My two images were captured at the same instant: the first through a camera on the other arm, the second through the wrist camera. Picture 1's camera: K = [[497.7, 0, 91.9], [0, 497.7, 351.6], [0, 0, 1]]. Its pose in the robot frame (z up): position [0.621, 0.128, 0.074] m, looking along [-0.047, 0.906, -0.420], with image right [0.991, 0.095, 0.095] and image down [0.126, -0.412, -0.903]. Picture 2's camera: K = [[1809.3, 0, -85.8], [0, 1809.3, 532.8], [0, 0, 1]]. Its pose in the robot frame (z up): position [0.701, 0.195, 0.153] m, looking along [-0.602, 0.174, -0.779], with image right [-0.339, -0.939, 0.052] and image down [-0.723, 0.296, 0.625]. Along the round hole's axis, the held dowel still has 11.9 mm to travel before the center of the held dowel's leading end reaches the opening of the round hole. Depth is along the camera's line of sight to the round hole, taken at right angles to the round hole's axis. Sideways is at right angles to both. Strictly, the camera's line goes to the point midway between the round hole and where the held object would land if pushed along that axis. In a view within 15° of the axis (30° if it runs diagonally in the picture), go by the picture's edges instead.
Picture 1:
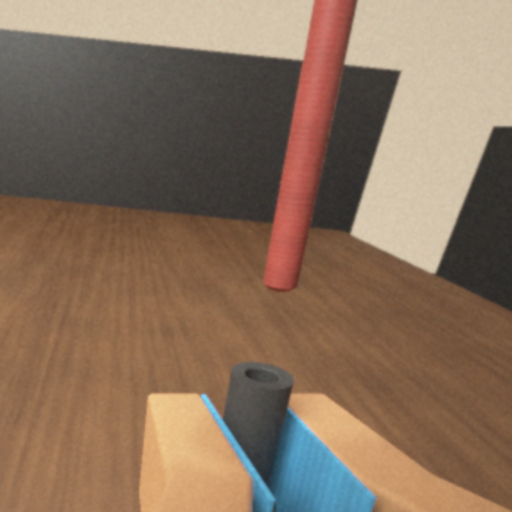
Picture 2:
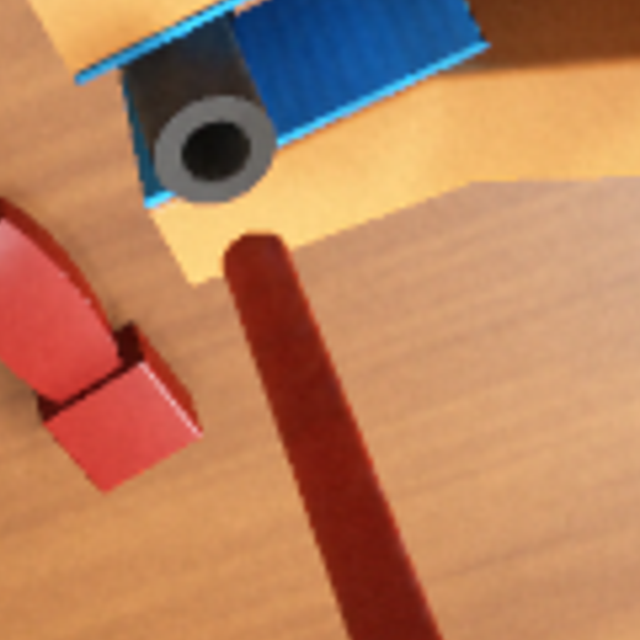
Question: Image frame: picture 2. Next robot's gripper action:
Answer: It's lined up and straight, so push it straight in.
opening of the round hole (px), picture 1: (262, 374)
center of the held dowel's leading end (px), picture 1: (279, 288)
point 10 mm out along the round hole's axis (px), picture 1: (276, 303)
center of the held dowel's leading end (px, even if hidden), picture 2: (252, 253)
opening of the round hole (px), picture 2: (215, 152)
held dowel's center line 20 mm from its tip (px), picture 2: (331, 465)
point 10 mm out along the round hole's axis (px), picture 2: (246, 235)
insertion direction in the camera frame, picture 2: [-0.07, -0.67, 0.74]
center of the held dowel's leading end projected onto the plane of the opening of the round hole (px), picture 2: (215, 152)
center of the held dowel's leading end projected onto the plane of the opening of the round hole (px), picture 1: (261, 374)

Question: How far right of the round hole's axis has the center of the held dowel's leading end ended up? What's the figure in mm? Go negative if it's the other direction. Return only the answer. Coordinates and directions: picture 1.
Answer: 0.0
